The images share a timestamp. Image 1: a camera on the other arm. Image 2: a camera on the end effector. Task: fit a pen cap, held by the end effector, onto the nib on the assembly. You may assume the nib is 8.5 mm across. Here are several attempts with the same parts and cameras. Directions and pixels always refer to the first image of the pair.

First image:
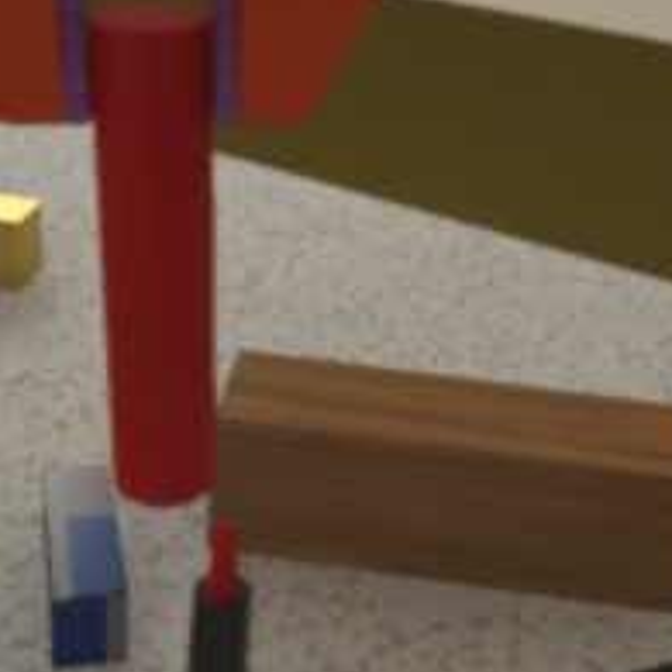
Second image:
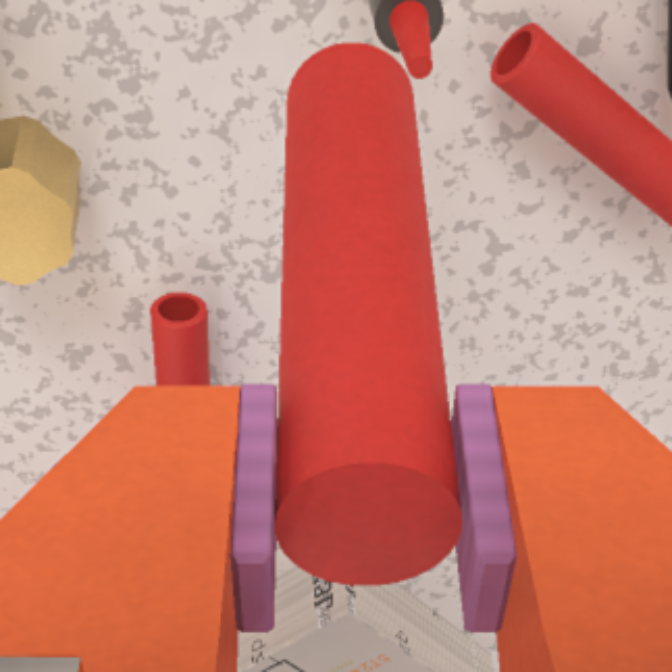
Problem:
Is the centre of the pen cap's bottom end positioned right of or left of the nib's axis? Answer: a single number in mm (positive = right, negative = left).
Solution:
-7.7
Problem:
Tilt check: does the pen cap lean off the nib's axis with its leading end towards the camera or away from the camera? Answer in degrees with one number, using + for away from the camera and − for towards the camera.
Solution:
0
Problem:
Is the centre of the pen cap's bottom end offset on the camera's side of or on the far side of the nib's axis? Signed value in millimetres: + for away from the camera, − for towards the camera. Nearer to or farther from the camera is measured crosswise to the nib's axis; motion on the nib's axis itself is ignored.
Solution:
-0.4
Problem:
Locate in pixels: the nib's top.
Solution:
(226,523)
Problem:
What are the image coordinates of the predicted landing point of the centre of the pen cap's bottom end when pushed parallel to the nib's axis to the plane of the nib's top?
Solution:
(164,523)

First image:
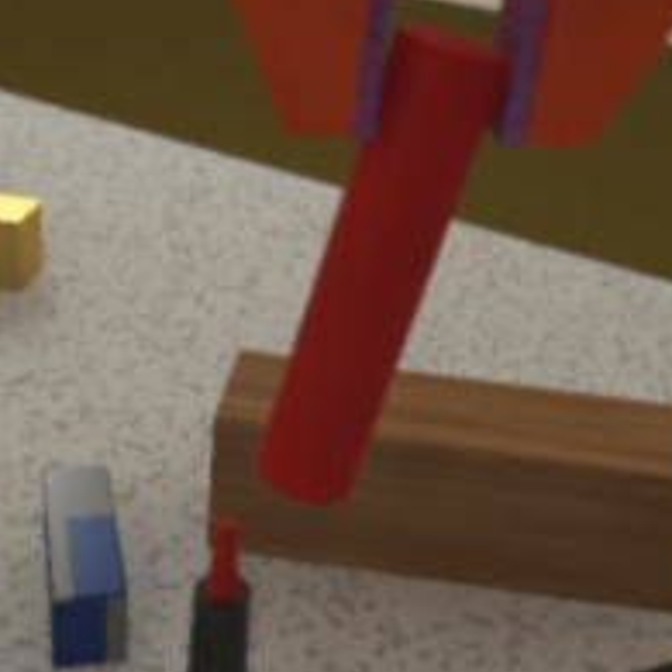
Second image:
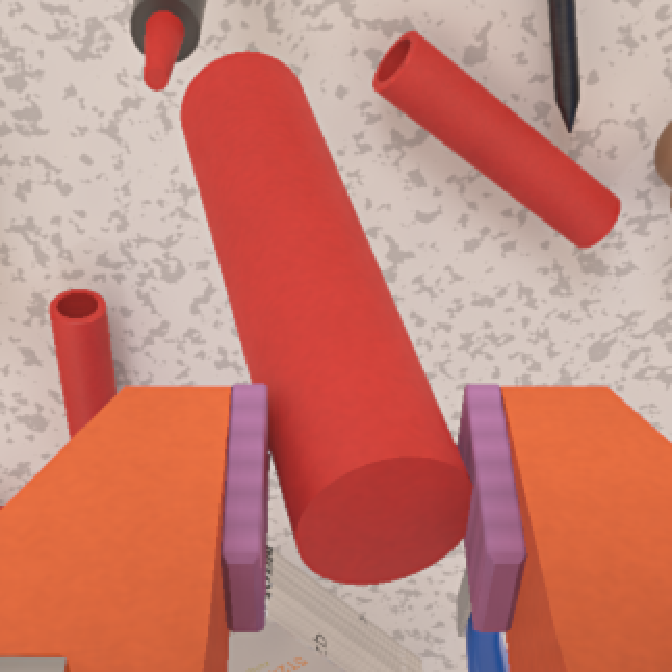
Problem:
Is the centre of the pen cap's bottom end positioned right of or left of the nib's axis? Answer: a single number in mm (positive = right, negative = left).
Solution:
9.1
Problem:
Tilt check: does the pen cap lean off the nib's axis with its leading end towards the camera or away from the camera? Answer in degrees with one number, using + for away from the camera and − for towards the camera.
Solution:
-2
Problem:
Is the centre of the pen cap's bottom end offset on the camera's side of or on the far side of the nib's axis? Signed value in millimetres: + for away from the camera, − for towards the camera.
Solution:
1.4
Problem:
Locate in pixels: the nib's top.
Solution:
(226,523)
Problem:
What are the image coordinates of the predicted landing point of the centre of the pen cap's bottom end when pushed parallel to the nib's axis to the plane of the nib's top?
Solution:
(298,521)

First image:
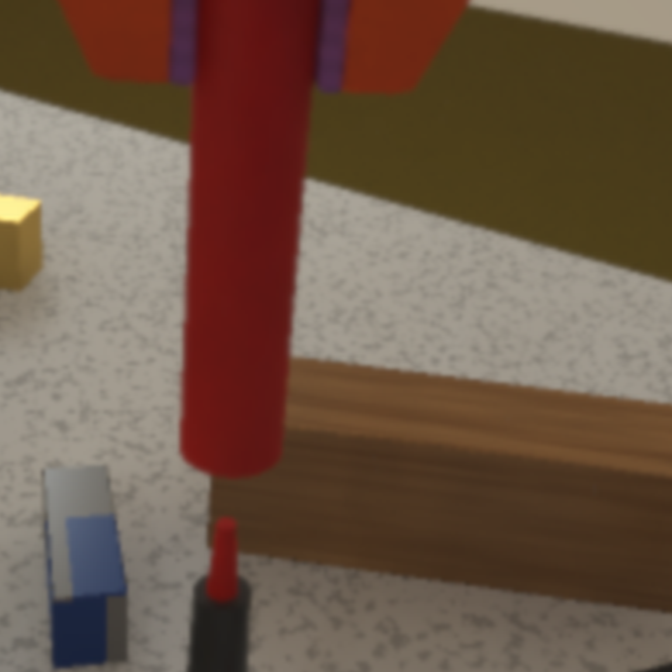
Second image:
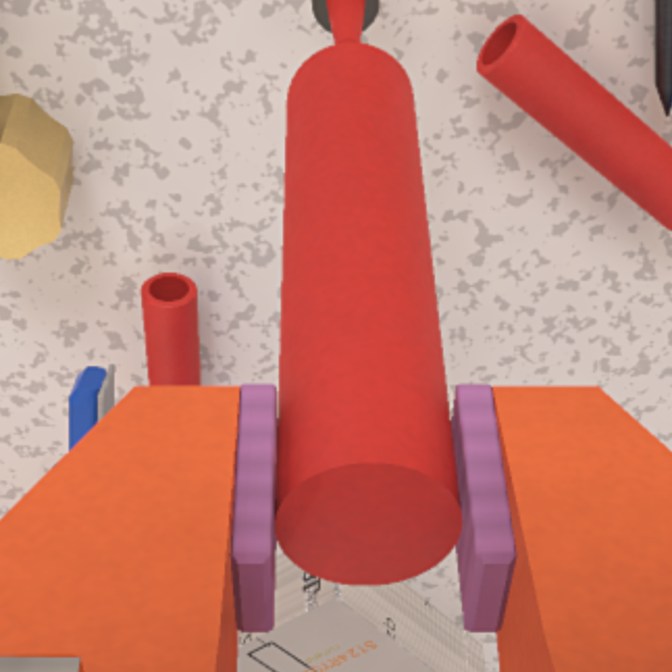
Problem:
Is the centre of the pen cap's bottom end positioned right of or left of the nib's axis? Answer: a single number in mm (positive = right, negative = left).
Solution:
0.0
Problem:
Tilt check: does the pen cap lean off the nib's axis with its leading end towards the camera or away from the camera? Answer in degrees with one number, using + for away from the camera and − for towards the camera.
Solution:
0
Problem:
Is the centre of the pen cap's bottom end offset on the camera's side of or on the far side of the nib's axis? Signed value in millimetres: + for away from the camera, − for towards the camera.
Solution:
0.0
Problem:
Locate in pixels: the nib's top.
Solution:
(226,523)
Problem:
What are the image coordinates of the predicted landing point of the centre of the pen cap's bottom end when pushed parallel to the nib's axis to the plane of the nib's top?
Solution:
(226,523)

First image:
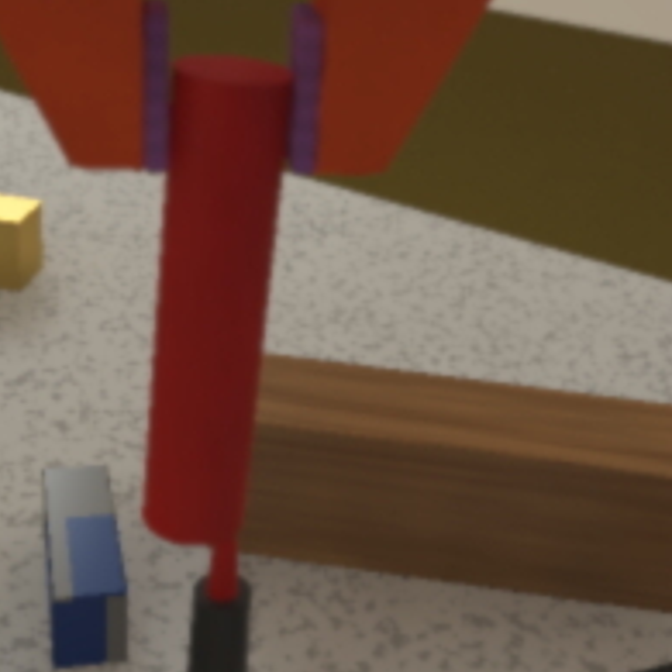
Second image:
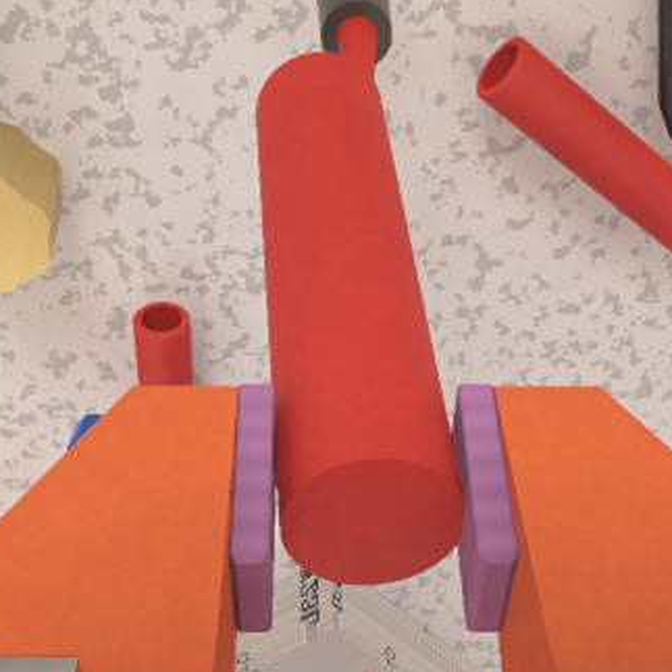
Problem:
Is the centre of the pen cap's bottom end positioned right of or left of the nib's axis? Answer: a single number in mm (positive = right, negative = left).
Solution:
-4.2
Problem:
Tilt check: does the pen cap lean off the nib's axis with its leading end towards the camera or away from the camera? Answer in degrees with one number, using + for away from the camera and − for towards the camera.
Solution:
-1
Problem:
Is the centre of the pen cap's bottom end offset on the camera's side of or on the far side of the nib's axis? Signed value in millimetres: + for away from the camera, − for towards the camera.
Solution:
-1.8
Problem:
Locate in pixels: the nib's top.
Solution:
(226,523)
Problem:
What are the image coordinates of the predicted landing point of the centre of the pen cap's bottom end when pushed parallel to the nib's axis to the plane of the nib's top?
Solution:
(192,531)

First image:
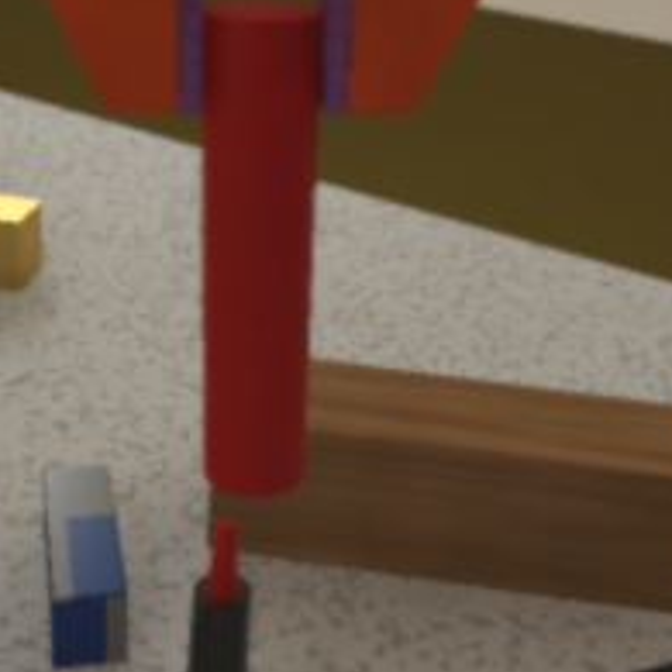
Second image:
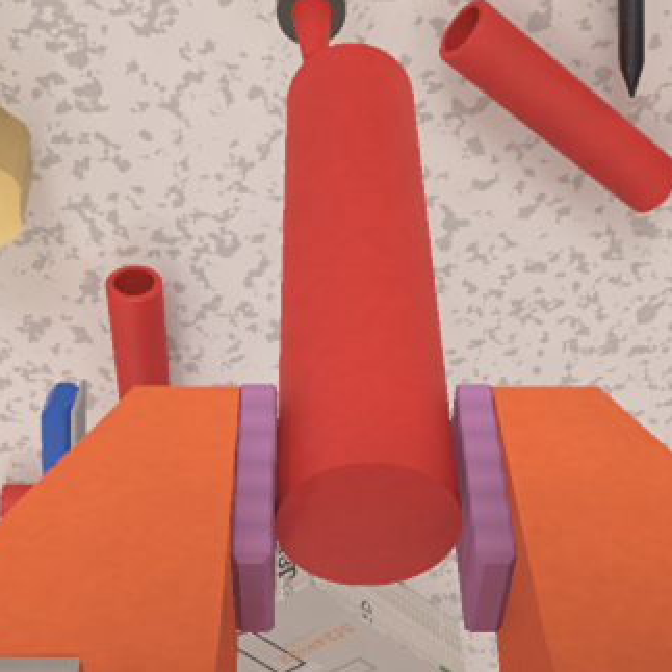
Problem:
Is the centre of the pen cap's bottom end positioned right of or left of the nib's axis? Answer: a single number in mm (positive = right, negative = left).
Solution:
3.0
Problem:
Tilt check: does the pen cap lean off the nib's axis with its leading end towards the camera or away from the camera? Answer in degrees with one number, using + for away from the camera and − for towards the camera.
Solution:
-2
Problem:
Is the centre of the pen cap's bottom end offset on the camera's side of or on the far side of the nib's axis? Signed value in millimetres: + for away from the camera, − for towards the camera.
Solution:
0.4
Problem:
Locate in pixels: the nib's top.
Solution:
(226,523)
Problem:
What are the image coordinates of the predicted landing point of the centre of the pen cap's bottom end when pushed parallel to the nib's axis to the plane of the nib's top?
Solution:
(250,522)
